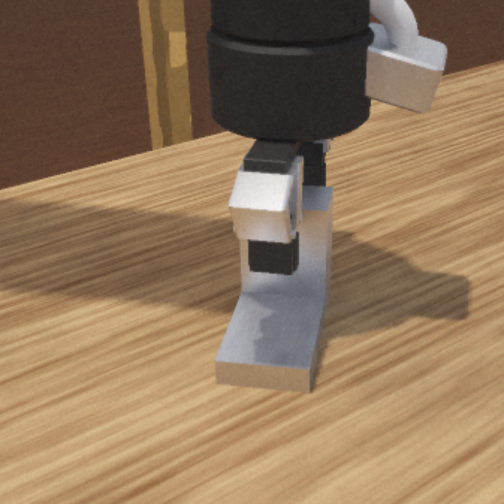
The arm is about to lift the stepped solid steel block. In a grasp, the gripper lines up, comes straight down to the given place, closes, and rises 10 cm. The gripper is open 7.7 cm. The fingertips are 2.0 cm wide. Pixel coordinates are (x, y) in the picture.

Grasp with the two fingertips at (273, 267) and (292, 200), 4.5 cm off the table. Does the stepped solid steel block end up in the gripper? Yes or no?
Yes
